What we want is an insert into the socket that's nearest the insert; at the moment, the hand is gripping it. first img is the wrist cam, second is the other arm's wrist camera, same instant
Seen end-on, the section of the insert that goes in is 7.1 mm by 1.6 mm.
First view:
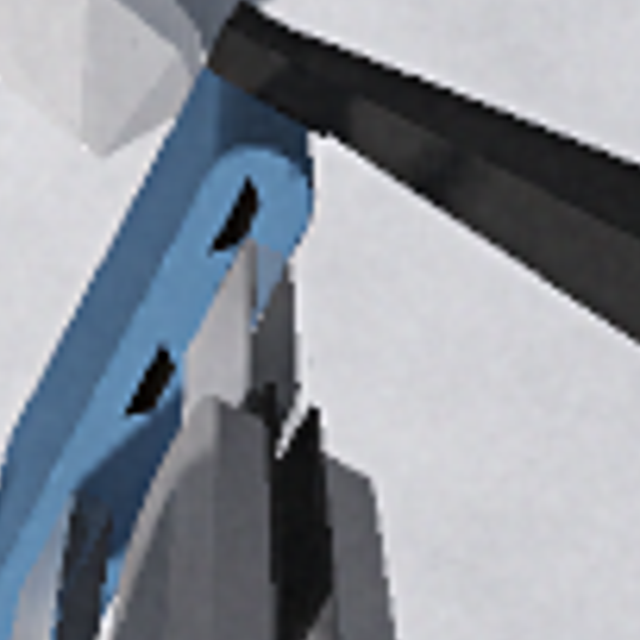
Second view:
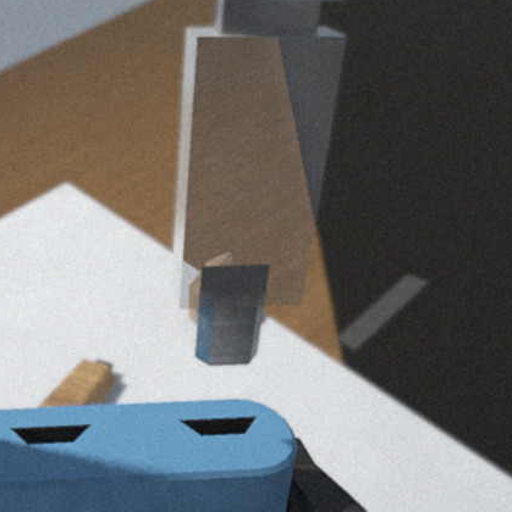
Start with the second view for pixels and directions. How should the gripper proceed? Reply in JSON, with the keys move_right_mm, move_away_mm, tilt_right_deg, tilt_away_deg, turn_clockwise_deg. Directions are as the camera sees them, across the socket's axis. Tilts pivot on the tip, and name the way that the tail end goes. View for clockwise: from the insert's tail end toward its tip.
{"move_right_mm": 0.0, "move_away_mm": 0.0, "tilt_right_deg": 0, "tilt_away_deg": 0, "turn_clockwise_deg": 0}
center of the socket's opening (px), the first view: [239, 219]
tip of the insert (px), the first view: [239, 262]
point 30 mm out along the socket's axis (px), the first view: [238, 372]
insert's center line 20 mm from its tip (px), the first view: [239, 369]
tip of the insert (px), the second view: [227, 361]
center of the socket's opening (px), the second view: [220, 426]
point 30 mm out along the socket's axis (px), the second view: [247, 188]
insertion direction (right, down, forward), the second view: [-0.01, 0.90, 0.43]
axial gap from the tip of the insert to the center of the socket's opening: 0.94 cm
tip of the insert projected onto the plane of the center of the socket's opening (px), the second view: [220, 426]
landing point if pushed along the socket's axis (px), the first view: [239, 220]
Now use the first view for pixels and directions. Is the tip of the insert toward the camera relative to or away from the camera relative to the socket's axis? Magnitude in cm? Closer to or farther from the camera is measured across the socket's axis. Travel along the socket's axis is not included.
0.00 cm
